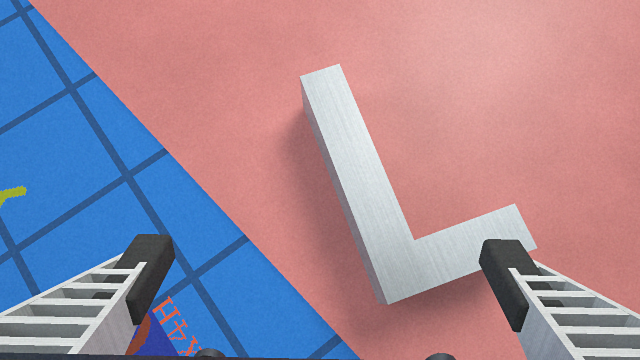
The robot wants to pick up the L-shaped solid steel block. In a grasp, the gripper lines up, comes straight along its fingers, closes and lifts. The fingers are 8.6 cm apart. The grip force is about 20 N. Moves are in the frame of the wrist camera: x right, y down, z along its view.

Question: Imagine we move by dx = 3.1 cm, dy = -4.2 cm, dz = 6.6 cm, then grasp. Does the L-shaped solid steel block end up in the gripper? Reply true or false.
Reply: true
